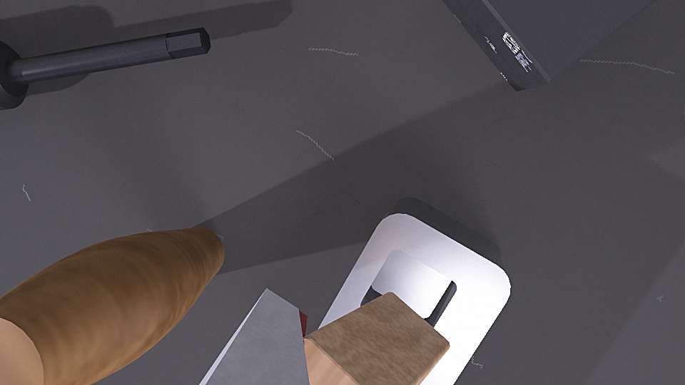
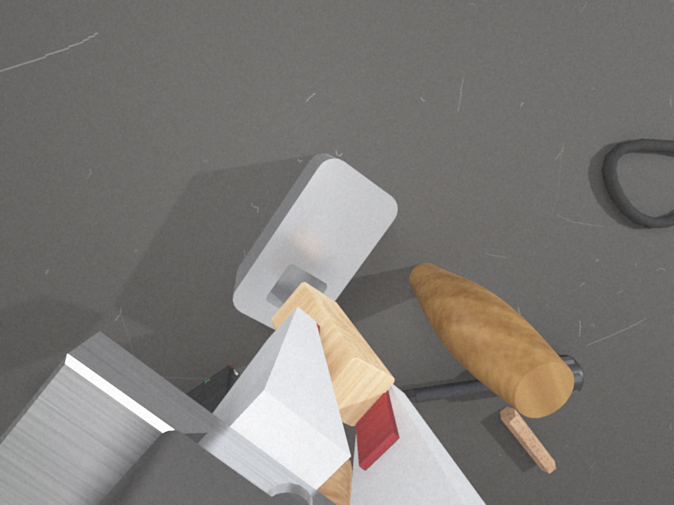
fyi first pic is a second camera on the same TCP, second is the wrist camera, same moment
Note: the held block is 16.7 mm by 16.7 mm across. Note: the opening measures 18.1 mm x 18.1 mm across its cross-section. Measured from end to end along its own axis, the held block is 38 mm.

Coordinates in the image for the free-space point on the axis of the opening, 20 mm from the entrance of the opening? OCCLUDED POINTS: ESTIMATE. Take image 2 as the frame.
(302, 316)
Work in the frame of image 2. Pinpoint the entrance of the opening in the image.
(297, 292)
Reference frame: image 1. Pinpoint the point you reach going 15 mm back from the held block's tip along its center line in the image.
(370, 366)
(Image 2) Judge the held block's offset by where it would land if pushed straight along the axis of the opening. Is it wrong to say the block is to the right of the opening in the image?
No
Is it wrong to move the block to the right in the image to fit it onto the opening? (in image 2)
Yes
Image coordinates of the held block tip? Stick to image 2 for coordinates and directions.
(304, 311)
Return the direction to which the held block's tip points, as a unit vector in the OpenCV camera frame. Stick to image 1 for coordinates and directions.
[0.40, -0.03, 0.92]
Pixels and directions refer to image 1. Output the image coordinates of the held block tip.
(397, 346)
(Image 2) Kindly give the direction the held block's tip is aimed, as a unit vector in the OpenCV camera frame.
[-0.39, -0.40, 0.83]
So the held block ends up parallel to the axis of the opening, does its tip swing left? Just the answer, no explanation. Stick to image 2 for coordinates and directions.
No
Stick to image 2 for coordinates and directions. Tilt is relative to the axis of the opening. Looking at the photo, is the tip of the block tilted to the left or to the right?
To the left.
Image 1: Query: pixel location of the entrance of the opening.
(407, 297)
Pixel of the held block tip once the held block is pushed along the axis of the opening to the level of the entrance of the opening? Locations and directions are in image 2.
(298, 284)
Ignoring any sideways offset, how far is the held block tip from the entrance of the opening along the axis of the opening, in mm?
23.1 mm
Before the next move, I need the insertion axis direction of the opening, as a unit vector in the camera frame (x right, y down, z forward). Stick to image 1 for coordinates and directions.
[0.19, -0.14, 0.97]
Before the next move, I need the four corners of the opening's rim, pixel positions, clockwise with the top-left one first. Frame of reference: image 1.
(393, 246), (460, 285), (421, 346), (357, 308)
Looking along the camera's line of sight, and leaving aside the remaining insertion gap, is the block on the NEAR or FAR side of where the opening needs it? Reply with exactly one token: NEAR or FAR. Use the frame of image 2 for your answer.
NEAR
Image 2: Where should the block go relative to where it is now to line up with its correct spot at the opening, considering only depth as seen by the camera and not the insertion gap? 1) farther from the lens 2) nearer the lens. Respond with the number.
1
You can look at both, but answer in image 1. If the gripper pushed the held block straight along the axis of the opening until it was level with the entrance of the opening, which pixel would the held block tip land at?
(406, 310)
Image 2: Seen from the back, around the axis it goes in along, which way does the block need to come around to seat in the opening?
Counterclockwise
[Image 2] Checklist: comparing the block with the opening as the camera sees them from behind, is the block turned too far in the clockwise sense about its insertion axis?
Yes
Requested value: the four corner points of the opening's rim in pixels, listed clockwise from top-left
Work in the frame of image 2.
(290, 262), (329, 285), (303, 321), (264, 300)
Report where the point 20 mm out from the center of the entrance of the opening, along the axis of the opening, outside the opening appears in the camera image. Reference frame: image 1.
(399, 325)
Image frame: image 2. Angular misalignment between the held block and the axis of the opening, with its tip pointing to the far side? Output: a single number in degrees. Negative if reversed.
-9
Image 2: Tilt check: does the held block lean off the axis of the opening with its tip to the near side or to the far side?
Near side
